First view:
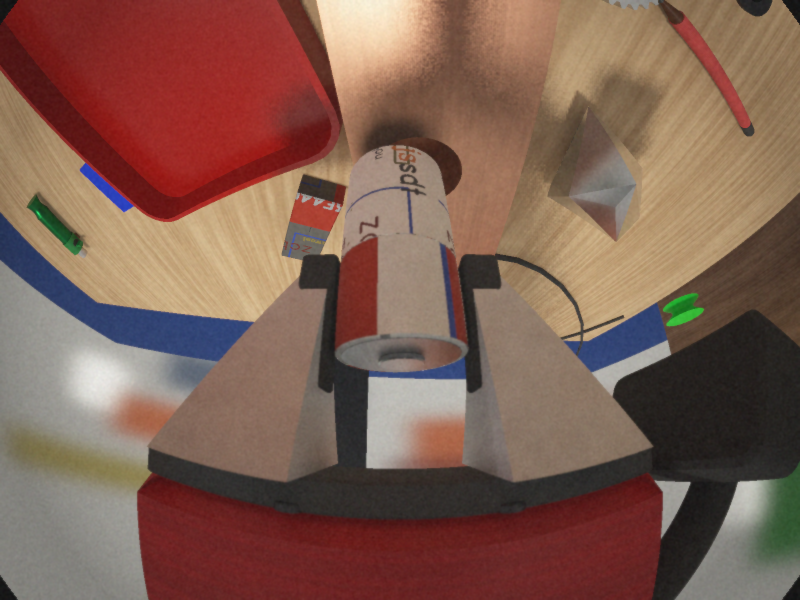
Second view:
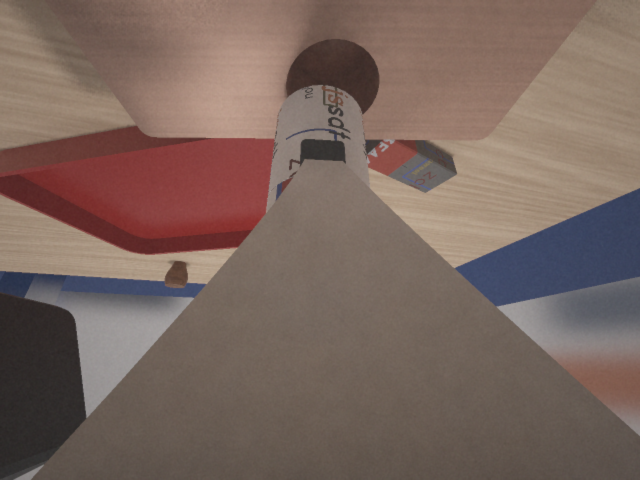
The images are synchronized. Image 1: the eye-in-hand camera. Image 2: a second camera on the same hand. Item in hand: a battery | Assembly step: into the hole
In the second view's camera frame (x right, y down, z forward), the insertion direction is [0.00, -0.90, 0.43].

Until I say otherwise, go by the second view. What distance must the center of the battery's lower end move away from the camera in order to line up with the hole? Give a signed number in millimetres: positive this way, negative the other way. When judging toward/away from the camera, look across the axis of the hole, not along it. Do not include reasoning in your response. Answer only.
-6

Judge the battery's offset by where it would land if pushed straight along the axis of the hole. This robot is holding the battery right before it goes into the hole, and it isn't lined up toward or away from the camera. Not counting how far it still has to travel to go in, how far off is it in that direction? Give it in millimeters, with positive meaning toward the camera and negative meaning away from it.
-6 mm

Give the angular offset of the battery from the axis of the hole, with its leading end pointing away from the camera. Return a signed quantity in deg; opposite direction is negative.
2

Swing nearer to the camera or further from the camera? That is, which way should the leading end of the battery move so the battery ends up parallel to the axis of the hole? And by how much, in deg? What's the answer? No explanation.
Nearer, 2°
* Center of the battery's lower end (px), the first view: (395,181)
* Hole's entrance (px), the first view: (417,173)
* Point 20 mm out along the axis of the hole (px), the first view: (420,221)
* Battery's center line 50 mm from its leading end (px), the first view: (401,358)
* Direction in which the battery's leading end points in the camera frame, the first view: [-0.03, -0.89, 0.45]
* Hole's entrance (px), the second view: (332,89)
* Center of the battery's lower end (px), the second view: (319,125)
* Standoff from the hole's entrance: 8 mm
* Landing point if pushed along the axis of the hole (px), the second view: (319,108)
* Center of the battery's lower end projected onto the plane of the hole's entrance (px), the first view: (396,165)

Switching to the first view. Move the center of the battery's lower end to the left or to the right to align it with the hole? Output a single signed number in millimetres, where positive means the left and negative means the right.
-7

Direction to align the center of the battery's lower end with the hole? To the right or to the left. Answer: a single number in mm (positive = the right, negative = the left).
7
